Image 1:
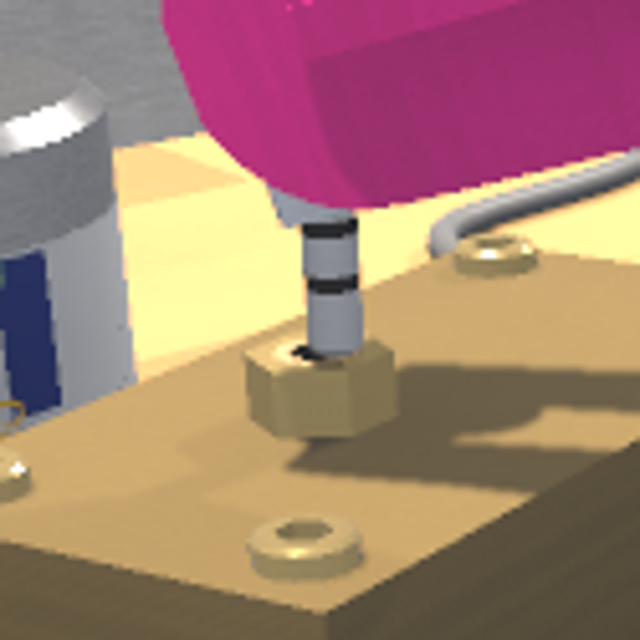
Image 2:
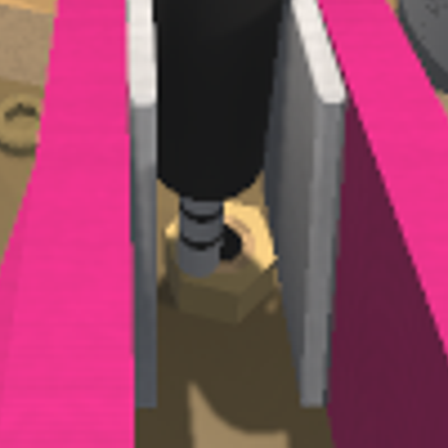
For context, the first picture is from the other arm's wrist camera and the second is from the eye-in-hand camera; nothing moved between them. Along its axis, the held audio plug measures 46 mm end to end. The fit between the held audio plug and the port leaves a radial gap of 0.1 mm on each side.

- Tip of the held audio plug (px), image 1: (337, 351)
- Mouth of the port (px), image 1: (318, 351)
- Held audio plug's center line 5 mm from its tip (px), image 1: (332, 274)
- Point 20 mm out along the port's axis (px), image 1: (293, 37)
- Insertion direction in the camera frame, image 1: [0.03, 0.91, 0.41]
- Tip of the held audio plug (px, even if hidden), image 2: (197, 261)
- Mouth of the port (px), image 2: (220, 243)
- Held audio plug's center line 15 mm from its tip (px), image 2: (206, 143)
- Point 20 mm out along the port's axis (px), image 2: (233, 81)
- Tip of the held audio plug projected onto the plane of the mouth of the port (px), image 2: (197, 267)
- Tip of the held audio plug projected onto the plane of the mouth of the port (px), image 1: (338, 363)

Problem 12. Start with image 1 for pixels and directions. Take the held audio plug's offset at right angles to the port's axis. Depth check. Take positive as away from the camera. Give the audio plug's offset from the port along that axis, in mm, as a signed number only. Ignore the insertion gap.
-3
